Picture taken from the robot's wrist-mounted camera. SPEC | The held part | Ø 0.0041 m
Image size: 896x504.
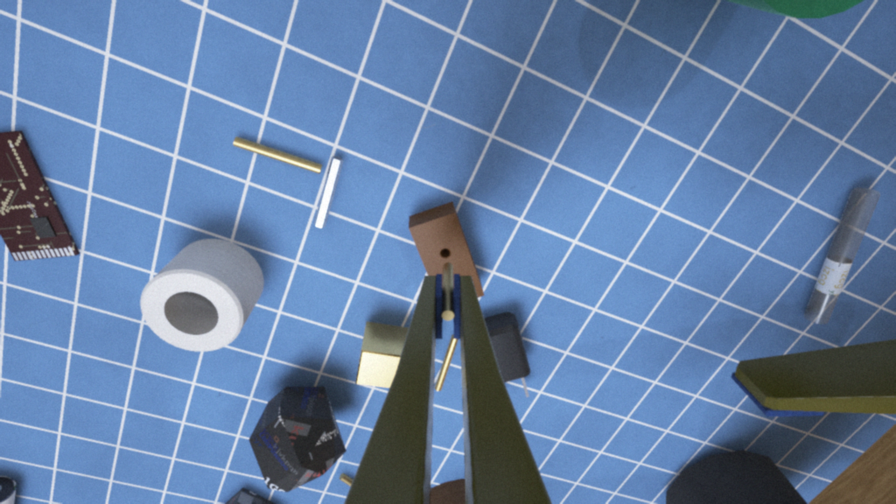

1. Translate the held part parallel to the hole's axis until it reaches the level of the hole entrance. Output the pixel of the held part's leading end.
x=445, y=249
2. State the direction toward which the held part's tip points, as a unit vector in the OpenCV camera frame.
[0.00, -0.44, 0.90]
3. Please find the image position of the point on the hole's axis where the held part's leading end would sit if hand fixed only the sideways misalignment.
x=447, y=270
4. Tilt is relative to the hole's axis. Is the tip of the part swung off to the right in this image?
Yes.
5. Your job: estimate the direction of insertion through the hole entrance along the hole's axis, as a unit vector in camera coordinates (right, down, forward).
[-0.07, -0.43, 0.90]
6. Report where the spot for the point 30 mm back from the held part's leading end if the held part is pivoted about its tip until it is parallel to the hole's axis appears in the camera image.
x=453, y=307
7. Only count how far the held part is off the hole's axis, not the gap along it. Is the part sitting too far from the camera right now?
No
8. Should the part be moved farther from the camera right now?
Yes
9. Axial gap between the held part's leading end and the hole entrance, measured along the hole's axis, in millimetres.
16 mm
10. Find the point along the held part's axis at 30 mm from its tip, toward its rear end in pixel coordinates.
x=448, y=307
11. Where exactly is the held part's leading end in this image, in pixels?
x=448, y=266
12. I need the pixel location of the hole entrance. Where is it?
x=445, y=253
